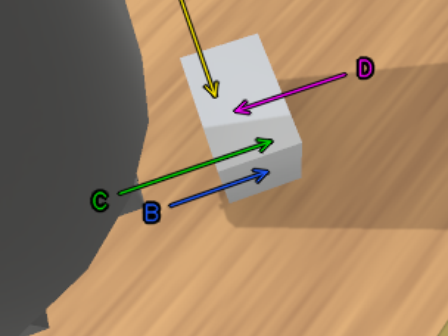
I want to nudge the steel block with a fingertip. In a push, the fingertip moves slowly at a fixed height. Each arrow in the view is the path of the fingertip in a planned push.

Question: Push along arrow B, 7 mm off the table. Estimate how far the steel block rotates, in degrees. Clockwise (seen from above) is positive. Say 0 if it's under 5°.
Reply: -44

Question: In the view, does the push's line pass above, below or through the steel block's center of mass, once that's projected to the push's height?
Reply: Below it

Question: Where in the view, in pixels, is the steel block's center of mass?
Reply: [243, 120]

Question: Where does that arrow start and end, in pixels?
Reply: From [170, 205] to [266, 171]
